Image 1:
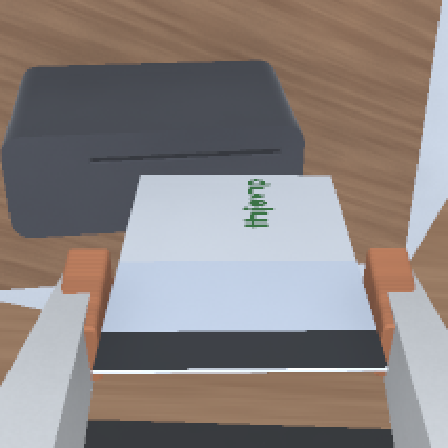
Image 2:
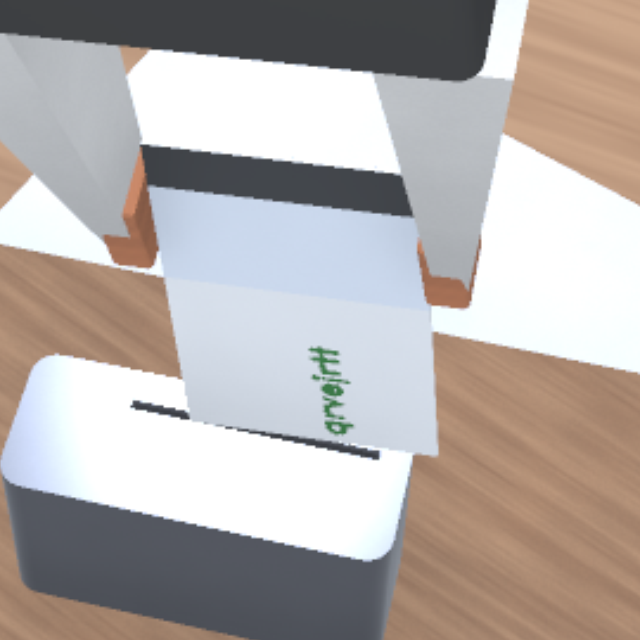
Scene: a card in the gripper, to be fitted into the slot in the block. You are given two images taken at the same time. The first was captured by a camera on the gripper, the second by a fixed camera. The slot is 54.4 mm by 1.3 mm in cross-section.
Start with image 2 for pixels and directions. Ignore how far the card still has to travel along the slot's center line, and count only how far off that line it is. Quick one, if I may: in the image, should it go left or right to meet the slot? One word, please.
left
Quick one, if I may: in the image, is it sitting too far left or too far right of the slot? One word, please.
right
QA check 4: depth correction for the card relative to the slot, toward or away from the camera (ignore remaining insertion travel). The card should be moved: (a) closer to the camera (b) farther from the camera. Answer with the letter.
b
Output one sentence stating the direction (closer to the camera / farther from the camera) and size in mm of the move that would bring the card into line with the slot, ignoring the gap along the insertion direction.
Move it 5.8 mm farther from the camera.
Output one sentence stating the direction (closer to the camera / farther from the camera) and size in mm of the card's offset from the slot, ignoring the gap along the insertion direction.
The card is 5.8 mm closer to the camera.
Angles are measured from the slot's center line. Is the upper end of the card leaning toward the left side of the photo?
Yes
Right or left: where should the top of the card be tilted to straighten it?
right
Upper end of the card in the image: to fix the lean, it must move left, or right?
right
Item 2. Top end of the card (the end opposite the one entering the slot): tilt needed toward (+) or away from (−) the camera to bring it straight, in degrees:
7°
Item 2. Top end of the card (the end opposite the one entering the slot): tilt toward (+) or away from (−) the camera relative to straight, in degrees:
-7°
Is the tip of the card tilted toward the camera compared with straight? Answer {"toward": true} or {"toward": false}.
{"toward": true}
